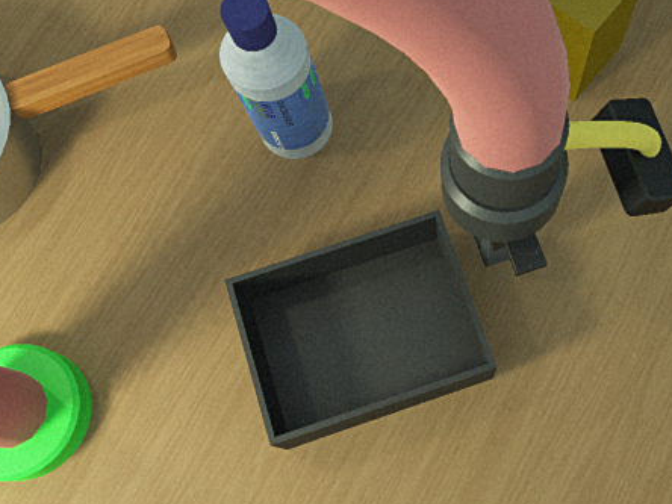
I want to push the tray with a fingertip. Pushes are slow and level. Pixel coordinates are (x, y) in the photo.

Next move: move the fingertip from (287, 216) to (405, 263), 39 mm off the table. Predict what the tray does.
It slides, and turns clockwise by about 25° (seen from above).
